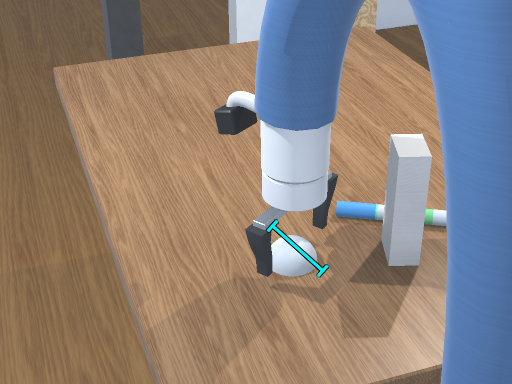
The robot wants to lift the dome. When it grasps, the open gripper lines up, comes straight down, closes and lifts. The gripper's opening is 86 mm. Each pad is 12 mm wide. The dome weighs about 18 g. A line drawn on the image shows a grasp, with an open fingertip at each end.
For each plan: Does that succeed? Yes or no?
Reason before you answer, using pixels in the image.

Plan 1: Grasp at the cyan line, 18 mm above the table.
Open fingertips: (272, 225) and (322, 270)
Way in: clear.
The fingers overlap it by 7 mm from their tips.
They meet a corner or a slope.
That's too steep for friction to hold.
Answer: No
